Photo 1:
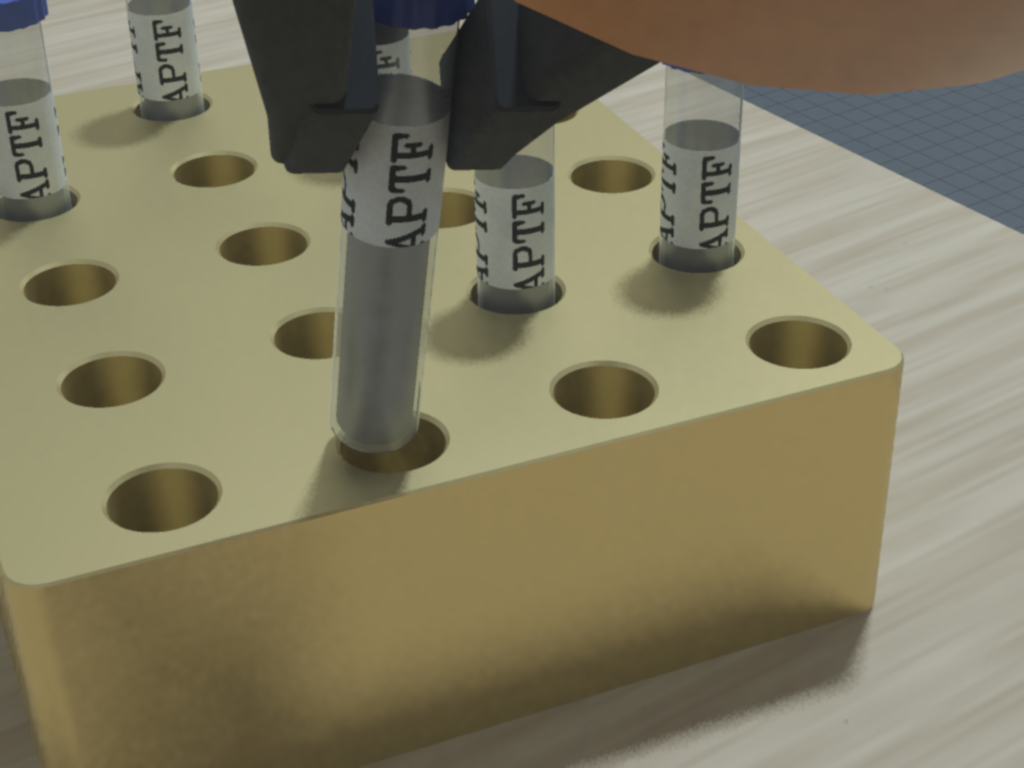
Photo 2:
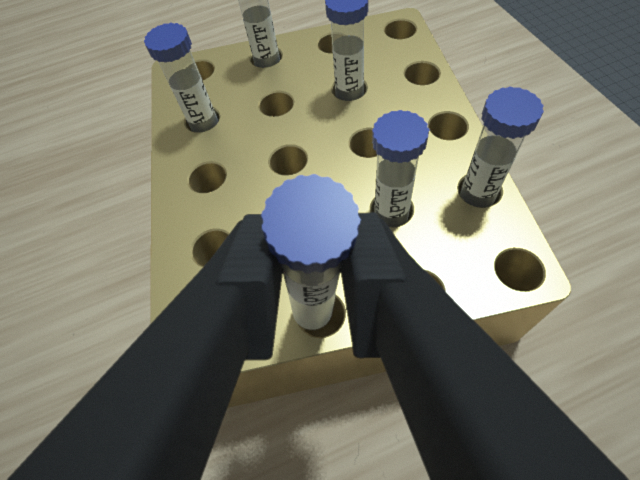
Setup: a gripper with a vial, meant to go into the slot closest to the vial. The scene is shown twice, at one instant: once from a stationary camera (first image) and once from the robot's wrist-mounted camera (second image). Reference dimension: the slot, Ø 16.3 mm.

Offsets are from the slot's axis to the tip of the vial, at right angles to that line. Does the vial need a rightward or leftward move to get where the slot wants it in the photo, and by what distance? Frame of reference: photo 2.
Rightward, 2.6 mm
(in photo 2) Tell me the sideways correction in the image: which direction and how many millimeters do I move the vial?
Right, 2.6 mm
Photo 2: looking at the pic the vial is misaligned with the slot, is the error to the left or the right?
to the left
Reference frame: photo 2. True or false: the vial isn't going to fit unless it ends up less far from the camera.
True
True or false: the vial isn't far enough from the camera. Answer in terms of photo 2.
False
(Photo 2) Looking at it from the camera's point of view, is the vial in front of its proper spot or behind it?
behind
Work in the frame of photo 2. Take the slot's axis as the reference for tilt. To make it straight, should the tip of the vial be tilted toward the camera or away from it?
The tip should be tilted 10° toward the camera.
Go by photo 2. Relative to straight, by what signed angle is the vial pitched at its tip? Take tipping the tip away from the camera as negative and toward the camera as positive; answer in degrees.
-10°
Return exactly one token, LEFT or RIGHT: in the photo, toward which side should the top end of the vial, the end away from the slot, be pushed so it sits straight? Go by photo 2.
LEFT
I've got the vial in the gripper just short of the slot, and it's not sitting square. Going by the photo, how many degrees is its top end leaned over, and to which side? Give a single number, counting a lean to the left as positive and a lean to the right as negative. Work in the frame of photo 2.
-3°
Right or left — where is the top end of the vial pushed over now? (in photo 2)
It is pushed over to the right.
